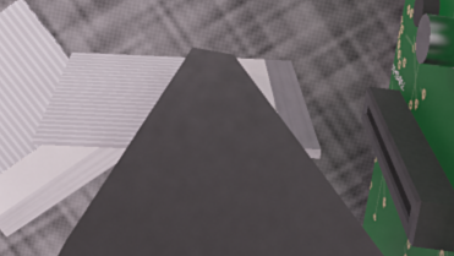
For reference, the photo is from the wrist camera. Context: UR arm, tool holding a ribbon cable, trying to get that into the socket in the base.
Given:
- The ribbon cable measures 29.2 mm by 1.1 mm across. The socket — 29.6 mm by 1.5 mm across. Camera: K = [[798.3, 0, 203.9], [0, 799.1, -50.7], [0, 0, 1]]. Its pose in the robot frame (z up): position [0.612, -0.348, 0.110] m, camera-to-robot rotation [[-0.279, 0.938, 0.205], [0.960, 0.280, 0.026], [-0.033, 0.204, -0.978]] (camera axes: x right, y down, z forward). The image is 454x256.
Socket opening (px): (384, 153)
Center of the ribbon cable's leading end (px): (303, 103)
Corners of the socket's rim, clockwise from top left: (366, 103), (410, 207), (407, 220), (364, 113)
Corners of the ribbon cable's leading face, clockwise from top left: (291, 61), (320, 148), (319, 157), (290, 68)
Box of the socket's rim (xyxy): [364, 103, 410, 220]
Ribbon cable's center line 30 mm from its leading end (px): (74, 93)
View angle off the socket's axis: 76°
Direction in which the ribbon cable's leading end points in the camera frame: [1.00, 0.05, 0.02]
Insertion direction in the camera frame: [0.99, 0.13, -0.01]
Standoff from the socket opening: 11 mm
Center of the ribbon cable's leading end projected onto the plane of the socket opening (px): (387, 114)

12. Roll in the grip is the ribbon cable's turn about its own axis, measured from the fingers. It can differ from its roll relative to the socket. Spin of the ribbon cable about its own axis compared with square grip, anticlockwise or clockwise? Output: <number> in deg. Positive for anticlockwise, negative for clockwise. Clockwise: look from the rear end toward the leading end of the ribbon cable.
0

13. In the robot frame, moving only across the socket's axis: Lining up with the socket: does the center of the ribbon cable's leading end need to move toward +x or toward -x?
+x

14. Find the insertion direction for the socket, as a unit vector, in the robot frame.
[-0.15, 0.99, 0.00]

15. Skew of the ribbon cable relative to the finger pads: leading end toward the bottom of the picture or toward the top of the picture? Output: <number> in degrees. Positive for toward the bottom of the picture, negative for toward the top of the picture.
-8

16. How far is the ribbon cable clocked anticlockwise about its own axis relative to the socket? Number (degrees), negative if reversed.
0

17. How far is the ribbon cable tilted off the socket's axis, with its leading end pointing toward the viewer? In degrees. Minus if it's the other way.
0

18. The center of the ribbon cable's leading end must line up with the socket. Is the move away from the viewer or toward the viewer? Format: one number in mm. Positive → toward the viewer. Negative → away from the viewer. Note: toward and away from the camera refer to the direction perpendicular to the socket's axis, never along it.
0

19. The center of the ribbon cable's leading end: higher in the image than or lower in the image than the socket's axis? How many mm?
Higher, 5 mm

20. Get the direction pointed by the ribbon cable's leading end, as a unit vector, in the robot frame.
[-0.23, 0.97, -0.04]

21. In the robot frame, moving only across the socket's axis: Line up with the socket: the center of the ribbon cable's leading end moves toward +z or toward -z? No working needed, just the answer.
+z
